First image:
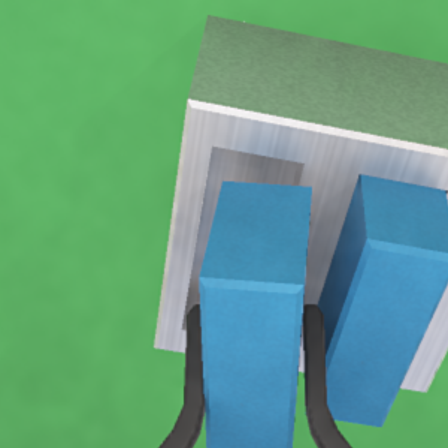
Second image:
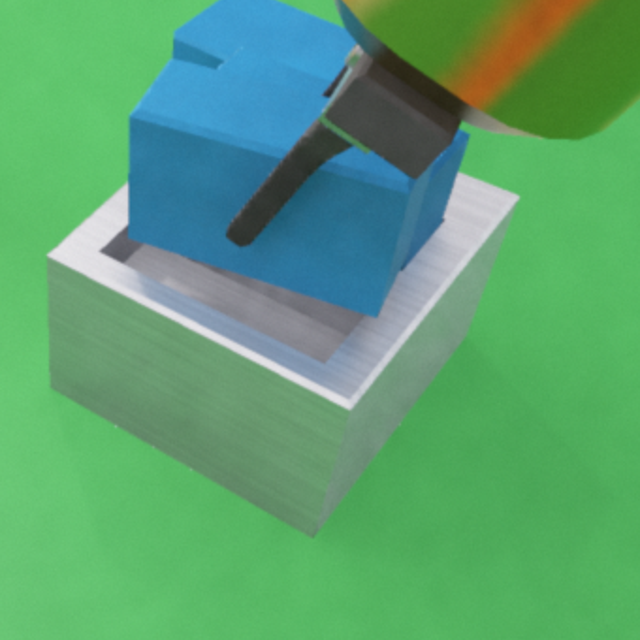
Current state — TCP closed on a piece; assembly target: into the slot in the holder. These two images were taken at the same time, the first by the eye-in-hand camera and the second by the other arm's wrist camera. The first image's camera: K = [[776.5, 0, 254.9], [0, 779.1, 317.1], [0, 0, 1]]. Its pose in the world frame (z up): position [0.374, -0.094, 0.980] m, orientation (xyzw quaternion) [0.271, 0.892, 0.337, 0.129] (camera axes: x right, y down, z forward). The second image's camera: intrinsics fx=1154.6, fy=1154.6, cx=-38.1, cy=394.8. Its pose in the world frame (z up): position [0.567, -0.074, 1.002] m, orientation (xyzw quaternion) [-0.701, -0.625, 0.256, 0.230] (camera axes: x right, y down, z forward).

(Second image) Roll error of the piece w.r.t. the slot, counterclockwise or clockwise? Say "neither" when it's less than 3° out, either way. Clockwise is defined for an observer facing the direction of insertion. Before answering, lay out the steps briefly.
Across its leading end, its midline runs from [151, 215] to [385, 288]
Matched to the slot, that would run from [161, 203] to [376, 301]
So it's rolled about 10° counterclockwise
=> Counterclockwise

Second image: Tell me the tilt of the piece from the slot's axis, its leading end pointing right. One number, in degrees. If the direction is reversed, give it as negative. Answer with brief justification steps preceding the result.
Leading end at [263, 250]
20 mm back along its center line: [277, 157]
If it were straight, that would be at [280, 153]
The difference has a component of 2.9 px left
At about 6.78 px/mm, that's 2.9 / 6.78 = 0.4 mm
Its tail end leans asin(0.4 / 20) = 1° that way, so its leading end points right
=> 1

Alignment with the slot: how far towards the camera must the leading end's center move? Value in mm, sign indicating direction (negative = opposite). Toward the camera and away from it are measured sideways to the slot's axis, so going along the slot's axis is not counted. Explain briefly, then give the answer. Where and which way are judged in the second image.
The second image: leading end at [263, 250], slot at [231, 277]
The first image: leading end at [264, 278], slot at [237, 254]
Let g be the gap along the axis, d the offset away from the second image's camera, and s the offset to the right in the second image
s ≈ 4.4 mm
In the second image it looks 5.1 mm out along the axis: 0.72 g + 0.69 d - 0.01 s = 5.1
In the first image it looks 5.6 mm across the axis (right is positive): 0.94 d + 0.35 s = 5.6
Solving: g = 3.0 mm, d = 4.3 mm
=> 4.3

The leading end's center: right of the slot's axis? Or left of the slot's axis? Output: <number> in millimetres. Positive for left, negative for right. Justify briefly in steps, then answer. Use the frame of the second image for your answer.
Leading end at [263, 250], slot at [231, 277]
Gap along the axis ≈ 3.0 mm
Pushed straight in, it lands at [261, 263]
Its miss has a component of 27.3 px right
Scale that way ≈ 6.16 px/mm
Offset = 27.3 / 6.16 = 4.4 mm
=> -4.4

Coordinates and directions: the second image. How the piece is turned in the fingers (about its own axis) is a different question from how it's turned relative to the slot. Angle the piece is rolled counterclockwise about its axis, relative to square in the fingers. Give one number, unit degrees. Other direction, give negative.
-1

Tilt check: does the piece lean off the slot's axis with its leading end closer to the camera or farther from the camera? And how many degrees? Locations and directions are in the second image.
3° farther

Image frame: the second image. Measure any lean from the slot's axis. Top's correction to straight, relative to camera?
3° away from the camera.
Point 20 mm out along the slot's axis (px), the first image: [229, 328]
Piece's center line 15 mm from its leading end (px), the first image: [257, 333]
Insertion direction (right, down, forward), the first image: [0.05, -0.67, 0.74]
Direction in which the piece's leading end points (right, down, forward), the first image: [0.10, -0.66, 0.74]
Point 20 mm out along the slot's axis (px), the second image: [245, 183]
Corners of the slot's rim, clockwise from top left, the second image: [97, 251], [150, 202], [374, 304], [324, 364]
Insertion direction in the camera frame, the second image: [0.07, 0.64, 0.76]
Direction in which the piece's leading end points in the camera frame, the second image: [0.10, 0.61, 0.79]
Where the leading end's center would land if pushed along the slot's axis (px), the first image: [265, 268]

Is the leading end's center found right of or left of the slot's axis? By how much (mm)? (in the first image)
5.5 mm right

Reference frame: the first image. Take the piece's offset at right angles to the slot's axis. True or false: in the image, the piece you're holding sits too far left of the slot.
False
